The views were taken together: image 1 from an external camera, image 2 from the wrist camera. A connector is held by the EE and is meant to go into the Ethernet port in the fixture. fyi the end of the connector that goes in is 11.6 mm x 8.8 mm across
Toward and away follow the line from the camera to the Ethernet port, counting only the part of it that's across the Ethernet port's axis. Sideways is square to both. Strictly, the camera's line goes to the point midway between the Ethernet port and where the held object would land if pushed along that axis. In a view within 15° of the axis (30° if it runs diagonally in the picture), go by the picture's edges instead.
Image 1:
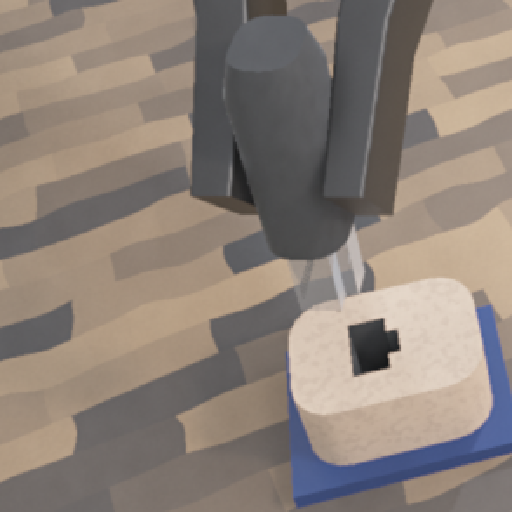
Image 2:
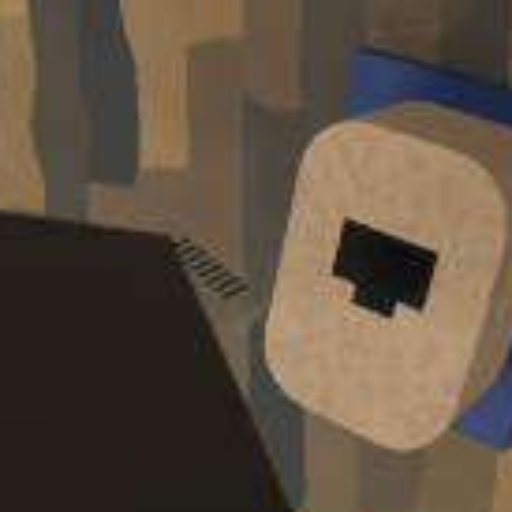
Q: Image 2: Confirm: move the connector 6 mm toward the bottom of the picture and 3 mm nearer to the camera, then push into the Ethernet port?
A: No. Turn the connector 16 deg anticlockwise, as seen from its tail end. Then make that move, and push it straight in.
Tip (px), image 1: (329, 283)
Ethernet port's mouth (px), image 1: (368, 346)
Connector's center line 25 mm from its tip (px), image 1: (302, 178)
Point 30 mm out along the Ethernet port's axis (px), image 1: (338, 240)
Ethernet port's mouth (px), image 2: (383, 264)
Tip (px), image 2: (206, 288)
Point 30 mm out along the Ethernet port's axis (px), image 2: (235, 351)
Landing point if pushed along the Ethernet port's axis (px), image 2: (341, 224)
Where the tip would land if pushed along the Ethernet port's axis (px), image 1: (357, 376)
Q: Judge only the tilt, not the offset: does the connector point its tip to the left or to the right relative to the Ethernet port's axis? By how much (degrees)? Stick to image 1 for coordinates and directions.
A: 2 deg left
